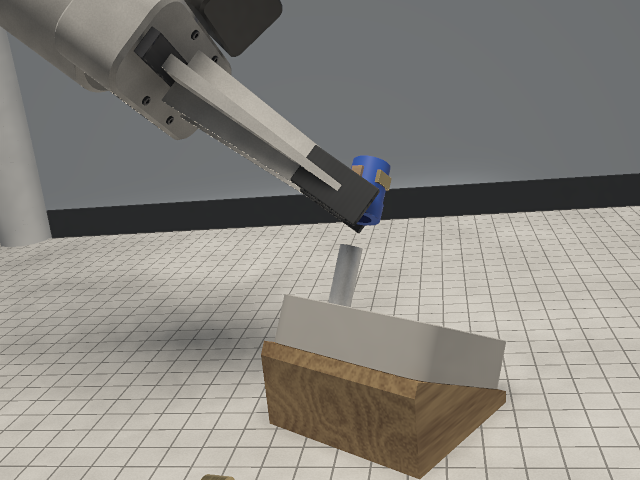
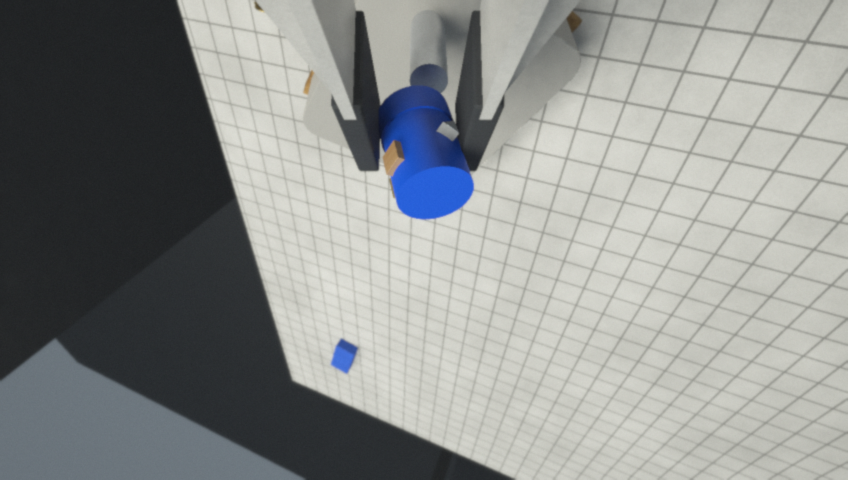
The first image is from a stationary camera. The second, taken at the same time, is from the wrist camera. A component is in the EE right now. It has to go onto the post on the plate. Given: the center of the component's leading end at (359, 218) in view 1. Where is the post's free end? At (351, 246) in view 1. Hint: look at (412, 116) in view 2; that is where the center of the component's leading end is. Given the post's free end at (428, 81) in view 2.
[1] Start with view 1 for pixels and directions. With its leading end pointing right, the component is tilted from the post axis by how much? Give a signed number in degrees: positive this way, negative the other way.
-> -1
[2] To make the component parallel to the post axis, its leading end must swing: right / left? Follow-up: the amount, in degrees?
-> Right, 1°
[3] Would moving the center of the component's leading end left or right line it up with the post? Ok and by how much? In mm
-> Left, 0.9 mm
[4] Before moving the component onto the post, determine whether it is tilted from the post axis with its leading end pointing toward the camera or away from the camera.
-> Toward
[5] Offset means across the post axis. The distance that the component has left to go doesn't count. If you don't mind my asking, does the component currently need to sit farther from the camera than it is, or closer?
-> farther
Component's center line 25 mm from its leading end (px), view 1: (370, 171)
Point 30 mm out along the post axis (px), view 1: (363, 187)
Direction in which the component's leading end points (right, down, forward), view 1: [-0.23, 0.93, -0.27]
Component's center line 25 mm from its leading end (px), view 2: (431, 182)
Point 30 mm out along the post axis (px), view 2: (430, 154)
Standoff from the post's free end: 13.9 mm
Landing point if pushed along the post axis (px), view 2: (413, 85)
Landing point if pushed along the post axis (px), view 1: (353, 246)
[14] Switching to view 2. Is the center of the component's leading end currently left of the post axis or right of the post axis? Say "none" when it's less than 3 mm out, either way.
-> Left
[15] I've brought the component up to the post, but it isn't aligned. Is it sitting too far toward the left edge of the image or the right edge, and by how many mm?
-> The left edge, 4.7 mm
